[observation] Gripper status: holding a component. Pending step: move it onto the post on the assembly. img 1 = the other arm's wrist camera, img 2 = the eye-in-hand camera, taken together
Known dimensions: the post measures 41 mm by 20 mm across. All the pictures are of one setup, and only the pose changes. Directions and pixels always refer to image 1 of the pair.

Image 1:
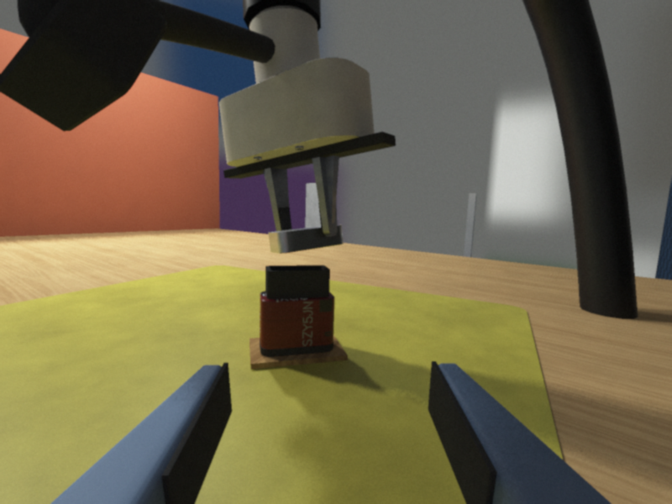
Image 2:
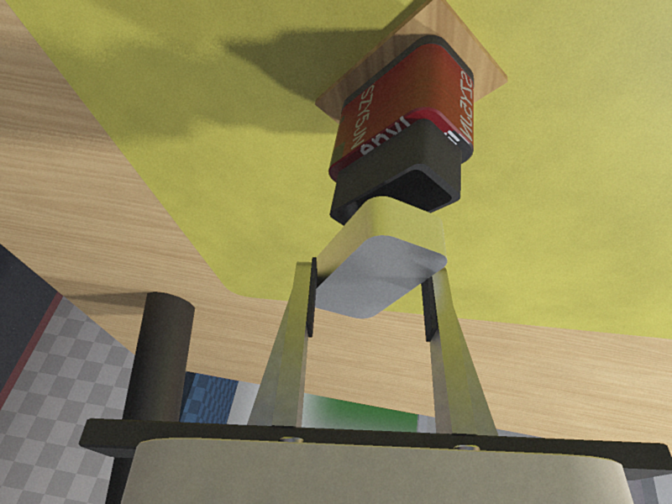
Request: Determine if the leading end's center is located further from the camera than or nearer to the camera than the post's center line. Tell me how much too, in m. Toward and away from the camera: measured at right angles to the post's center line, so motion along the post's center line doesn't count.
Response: 0.0006 m further
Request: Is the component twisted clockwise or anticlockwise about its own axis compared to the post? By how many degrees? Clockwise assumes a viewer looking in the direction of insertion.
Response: 14° anticlockwise
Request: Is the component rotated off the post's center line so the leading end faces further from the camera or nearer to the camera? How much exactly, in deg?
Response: 2° nearer
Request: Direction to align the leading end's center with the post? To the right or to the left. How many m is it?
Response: 0.0063 m left
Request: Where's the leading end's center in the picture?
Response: (307, 248)
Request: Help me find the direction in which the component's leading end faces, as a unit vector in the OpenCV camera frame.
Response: [0.10, 0.99, 0.11]

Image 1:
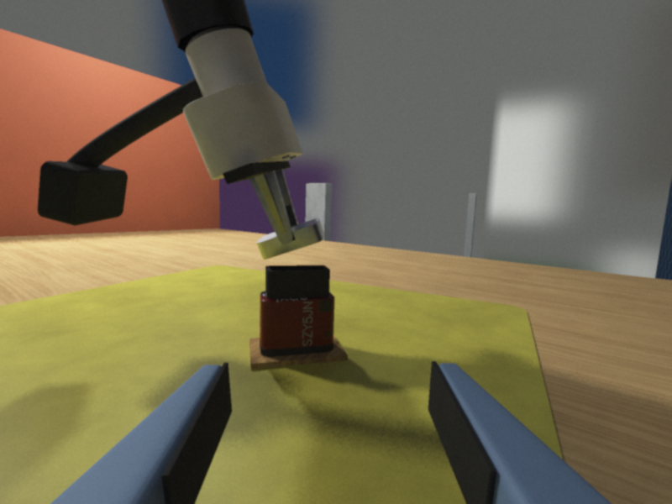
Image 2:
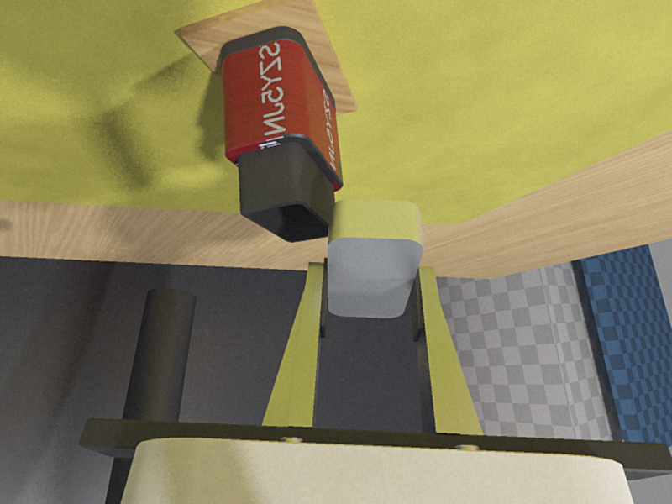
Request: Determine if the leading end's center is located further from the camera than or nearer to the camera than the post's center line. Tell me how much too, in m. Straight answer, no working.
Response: 0.0236 m further
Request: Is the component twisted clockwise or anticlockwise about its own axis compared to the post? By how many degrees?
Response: 17° clockwise
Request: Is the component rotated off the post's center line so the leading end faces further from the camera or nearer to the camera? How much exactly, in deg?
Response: 5° further
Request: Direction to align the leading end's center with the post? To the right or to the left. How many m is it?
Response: 0.0023 m right
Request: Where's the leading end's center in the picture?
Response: (294, 246)
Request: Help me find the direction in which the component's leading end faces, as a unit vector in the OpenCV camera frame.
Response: [0.32, 0.91, 0.25]

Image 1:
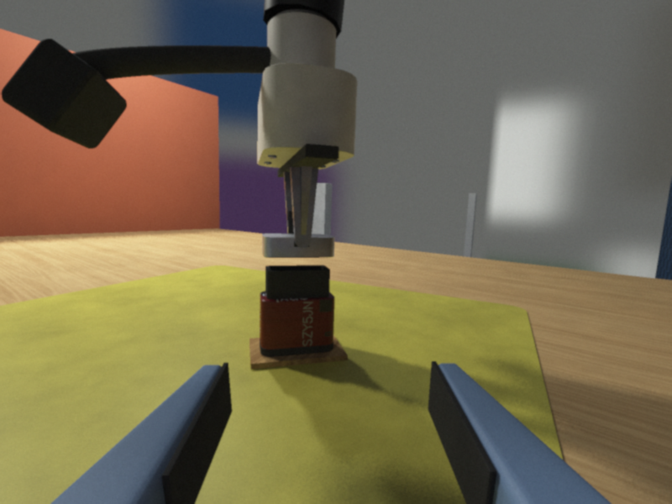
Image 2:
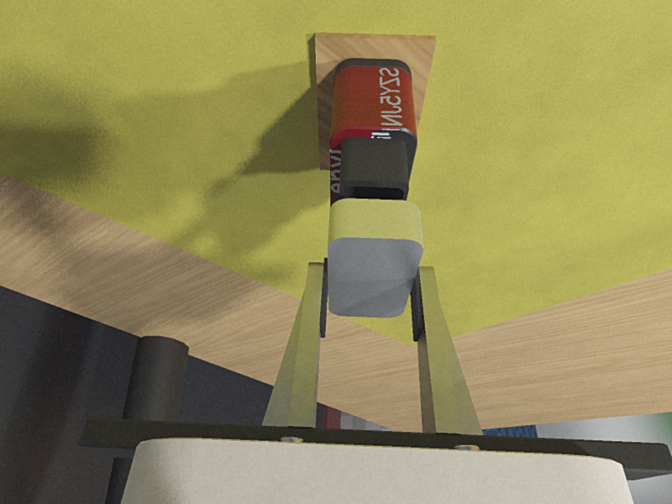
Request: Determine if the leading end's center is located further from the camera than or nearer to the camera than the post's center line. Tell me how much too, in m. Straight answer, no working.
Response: 0.0000 m
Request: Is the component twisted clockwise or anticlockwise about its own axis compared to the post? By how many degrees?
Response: 0°
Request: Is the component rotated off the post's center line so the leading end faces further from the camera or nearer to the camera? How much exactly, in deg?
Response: 0°
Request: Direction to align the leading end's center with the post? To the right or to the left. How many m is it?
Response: 0.0000 m
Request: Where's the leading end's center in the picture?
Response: (297, 254)
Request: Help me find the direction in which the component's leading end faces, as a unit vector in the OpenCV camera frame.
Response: [-0.03, 0.99, 0.14]

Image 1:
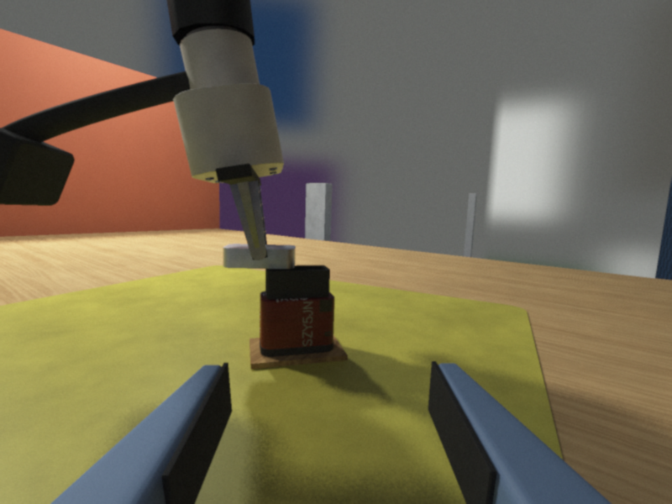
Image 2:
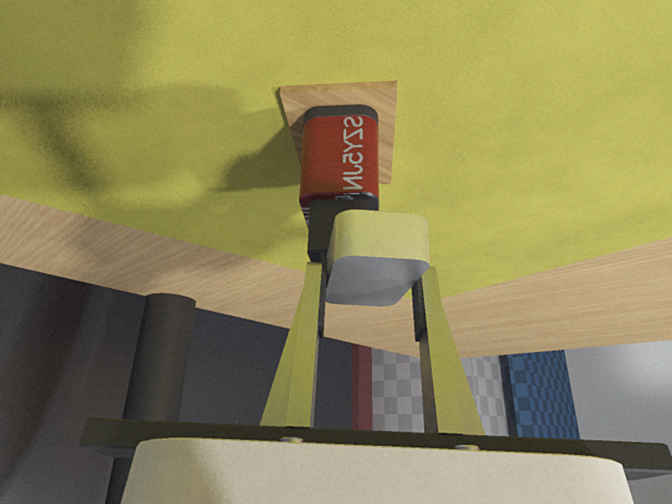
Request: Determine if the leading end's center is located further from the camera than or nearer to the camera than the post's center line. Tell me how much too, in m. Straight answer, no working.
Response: 0.0079 m further
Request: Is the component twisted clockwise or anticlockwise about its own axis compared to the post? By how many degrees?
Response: 11° clockwise
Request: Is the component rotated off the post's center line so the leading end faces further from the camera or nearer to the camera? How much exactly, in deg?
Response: 0°
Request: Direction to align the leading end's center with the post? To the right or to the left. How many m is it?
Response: 0.0245 m right
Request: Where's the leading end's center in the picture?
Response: (260, 265)
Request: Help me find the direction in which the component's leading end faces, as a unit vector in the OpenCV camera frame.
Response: [-0.03, 0.99, 0.14]
